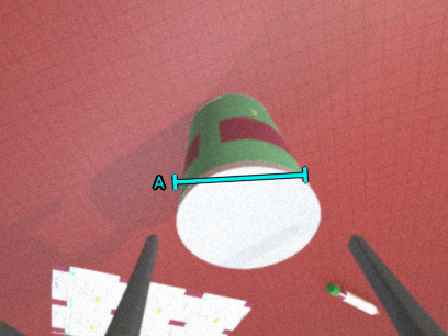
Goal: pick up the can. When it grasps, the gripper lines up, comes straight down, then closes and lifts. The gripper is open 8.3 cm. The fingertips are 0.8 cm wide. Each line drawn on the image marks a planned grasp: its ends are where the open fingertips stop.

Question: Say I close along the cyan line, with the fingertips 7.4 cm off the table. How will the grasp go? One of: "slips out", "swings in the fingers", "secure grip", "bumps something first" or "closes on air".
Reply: secure grip
